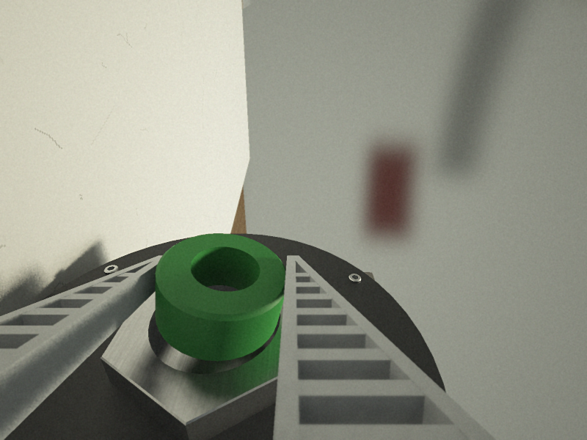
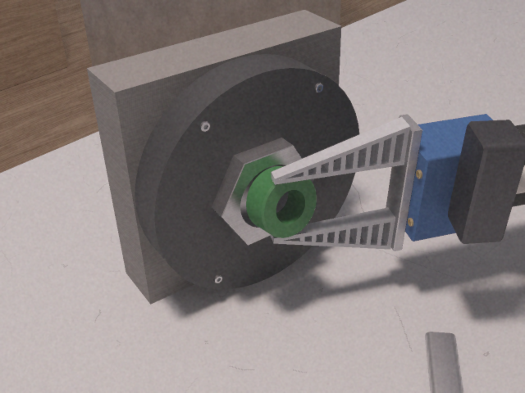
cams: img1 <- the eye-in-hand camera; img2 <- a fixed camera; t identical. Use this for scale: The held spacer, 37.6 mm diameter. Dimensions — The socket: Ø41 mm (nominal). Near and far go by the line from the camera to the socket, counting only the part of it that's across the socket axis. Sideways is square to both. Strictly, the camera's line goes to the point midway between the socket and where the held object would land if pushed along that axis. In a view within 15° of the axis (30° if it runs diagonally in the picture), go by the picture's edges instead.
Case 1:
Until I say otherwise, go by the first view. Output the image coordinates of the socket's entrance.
(217, 314)
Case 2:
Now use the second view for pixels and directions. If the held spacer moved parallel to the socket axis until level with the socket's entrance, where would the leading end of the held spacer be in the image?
(270, 194)
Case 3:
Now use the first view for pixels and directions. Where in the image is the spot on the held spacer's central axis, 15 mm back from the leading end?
(225, 270)
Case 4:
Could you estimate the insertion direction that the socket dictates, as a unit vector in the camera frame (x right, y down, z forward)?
[-0.05, 0.87, 0.48]
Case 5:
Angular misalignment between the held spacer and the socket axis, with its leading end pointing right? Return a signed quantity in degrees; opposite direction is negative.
-10
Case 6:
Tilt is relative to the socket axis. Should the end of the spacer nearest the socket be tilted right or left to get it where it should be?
right
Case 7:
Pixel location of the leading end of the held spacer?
(220, 307)
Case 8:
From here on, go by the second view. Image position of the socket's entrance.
(270, 196)
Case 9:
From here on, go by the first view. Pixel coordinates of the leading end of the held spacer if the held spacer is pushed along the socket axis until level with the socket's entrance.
(221, 315)
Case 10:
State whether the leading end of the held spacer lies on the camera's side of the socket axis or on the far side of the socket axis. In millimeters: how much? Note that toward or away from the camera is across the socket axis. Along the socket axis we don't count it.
camera's side, 0.4 mm
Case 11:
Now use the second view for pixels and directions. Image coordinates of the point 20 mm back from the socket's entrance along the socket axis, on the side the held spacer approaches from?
(290, 213)
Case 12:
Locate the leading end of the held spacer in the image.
(274, 197)
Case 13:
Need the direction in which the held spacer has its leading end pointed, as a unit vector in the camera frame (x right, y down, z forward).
[-0.55, -0.31, 0.77]
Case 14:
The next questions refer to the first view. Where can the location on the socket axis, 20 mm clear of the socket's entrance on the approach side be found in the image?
(212, 265)
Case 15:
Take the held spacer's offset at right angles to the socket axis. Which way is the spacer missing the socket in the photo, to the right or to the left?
It's missing it to the right.
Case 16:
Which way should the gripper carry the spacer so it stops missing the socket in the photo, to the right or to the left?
It should carry it to the left.
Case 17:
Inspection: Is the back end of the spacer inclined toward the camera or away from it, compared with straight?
The back end is inclined 3° toward the camera.
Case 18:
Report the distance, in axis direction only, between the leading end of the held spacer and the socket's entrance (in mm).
3.5 mm
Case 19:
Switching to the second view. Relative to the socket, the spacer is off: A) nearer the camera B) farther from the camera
A
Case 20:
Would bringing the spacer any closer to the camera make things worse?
Yes
